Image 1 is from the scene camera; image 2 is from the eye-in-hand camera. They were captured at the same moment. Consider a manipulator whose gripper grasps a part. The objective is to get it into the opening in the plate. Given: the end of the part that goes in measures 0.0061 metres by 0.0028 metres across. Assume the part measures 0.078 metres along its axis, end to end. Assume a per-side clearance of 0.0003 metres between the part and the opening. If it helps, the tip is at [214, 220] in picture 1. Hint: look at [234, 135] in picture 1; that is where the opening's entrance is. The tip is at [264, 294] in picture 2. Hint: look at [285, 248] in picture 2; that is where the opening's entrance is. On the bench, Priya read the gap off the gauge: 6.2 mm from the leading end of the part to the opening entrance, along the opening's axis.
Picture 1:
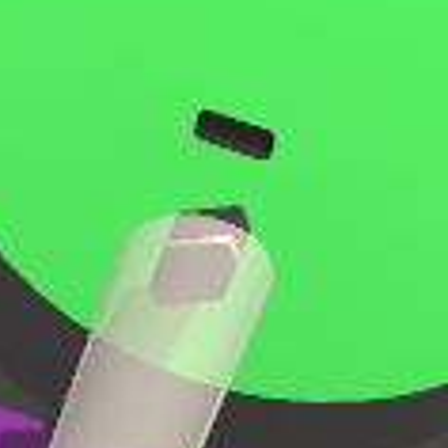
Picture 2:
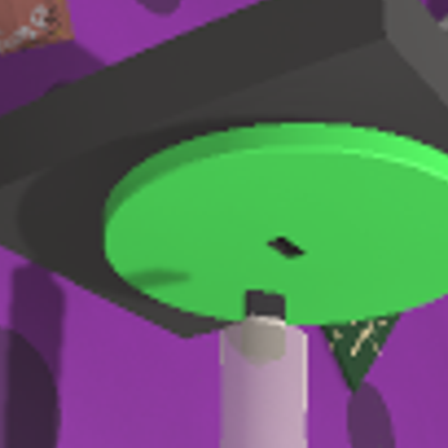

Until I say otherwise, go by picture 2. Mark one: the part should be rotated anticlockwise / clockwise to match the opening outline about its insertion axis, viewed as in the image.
clockwise

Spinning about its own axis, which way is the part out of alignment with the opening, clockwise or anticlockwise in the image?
It's out anticlockwise.

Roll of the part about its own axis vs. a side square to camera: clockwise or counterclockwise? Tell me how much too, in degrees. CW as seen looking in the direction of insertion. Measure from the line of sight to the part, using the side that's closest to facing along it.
Unclear from this view: somewhere between 43° clockwise and 7° counterclockwise. A closer look or another angle would help.

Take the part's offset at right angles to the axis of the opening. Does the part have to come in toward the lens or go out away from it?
in

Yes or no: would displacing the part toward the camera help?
Yes

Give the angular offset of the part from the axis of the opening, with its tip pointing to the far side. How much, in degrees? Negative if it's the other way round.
-1

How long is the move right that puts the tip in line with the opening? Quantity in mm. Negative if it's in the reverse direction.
3.2

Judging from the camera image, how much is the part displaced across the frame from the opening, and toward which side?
3.2 mm toward the left
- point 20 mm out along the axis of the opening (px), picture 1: [172, 279]
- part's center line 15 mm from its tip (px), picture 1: [169, 333]
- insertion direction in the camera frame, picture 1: [0.39, -0.60, 0.69]
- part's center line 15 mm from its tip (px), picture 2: [264, 391]
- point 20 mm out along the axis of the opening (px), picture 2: [286, 375]
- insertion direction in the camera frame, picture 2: [0.00, -0.96, 0.29]
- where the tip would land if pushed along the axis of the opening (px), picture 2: [264, 257]
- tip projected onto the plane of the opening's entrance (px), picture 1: [232, 176]
